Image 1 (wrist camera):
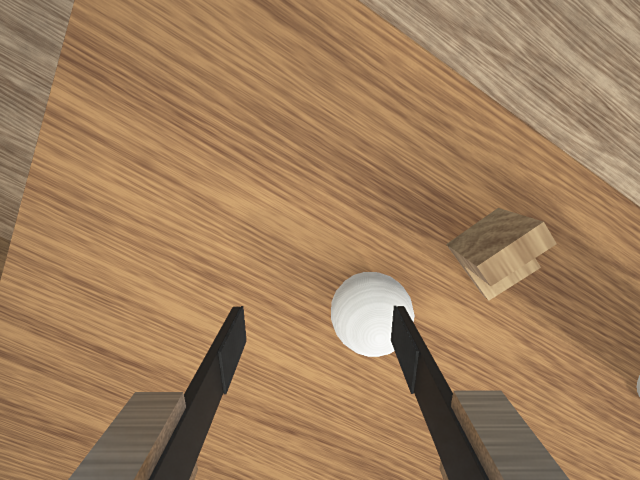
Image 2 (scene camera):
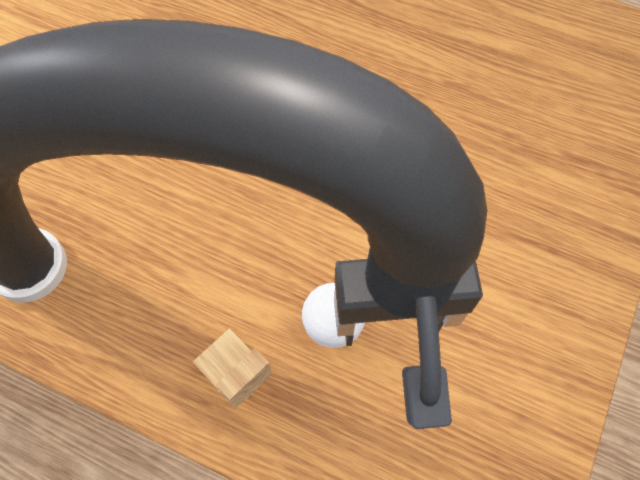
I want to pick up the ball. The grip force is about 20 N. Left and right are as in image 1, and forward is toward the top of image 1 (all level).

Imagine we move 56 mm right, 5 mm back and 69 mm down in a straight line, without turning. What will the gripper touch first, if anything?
Nothing
